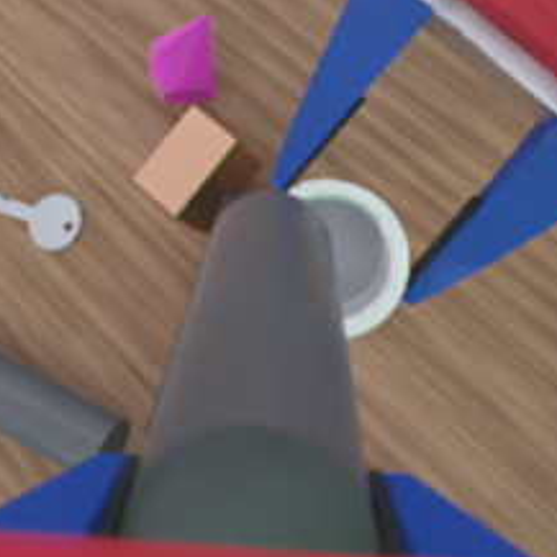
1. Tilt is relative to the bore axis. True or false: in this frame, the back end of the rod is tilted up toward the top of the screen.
False

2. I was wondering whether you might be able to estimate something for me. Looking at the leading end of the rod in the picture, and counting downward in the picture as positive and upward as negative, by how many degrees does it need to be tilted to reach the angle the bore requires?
+13°

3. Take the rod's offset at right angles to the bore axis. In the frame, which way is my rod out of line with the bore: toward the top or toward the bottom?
top

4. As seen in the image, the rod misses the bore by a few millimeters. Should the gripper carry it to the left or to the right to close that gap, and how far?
To the right, 12 mm
